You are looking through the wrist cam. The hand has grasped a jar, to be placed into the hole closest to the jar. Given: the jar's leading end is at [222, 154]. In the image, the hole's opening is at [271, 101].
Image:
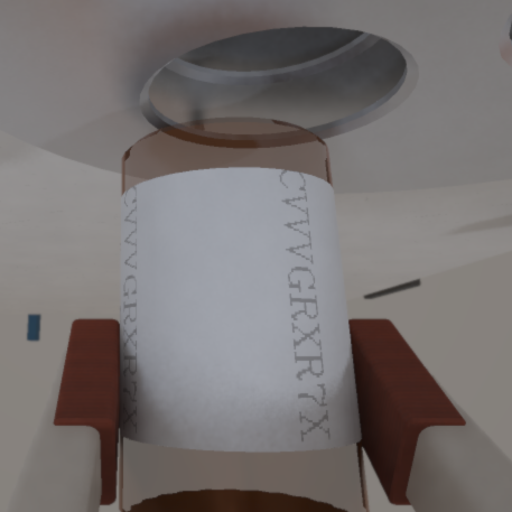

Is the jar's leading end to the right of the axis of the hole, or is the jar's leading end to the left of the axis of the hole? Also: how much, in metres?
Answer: Left, 0.0125 m
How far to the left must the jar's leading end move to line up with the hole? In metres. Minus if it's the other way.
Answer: -0.0125
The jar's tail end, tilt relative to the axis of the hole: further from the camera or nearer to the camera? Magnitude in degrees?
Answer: 0°
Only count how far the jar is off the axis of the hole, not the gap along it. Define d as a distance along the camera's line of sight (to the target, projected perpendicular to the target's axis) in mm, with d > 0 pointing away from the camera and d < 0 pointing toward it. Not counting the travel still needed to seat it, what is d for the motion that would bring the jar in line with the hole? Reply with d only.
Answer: -11.1
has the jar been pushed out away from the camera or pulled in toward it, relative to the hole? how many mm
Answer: pushed out away from the camera, 11.1 mm
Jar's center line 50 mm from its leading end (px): [232, 366]
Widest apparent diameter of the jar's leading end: 188 px
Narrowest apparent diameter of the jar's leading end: 64 px
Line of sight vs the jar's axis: 70°
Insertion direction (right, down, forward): [0.00, -0.95, 0.30]
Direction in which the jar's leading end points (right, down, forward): [0.00, -0.95, 0.30]
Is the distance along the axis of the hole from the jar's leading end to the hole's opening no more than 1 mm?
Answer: No
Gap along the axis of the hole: 0.0082 m
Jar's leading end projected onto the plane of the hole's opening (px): [220, 124]
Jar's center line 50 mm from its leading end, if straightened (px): [232, 366]
